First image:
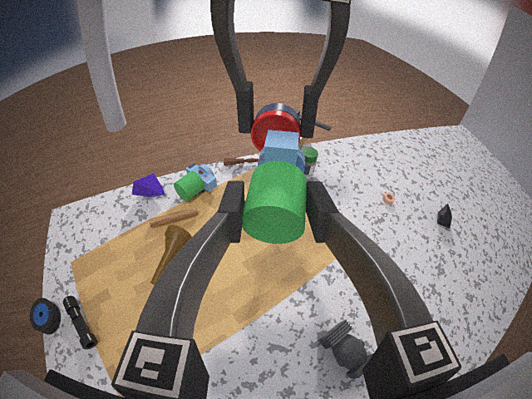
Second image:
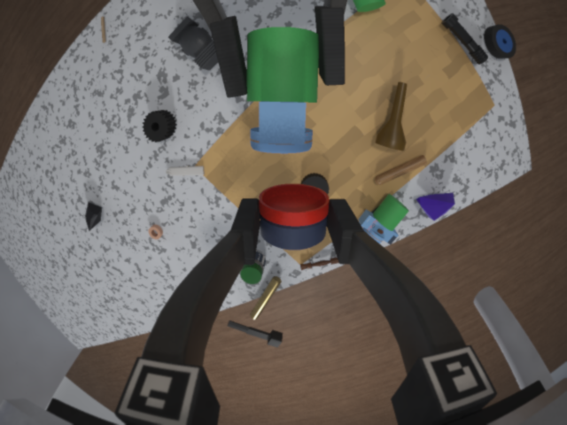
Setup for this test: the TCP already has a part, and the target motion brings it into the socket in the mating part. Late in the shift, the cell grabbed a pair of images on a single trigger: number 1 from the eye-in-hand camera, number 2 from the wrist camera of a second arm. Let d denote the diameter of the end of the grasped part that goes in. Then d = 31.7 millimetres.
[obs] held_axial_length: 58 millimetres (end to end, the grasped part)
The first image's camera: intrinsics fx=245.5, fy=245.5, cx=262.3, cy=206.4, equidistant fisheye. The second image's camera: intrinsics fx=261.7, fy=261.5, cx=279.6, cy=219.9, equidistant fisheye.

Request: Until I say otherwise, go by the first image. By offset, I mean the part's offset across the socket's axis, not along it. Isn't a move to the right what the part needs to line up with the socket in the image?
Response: No
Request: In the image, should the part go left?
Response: Yes
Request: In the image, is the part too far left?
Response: No
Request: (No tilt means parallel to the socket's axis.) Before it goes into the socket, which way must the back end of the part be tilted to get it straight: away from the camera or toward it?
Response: The back end must be tilted 3° toward the camera.
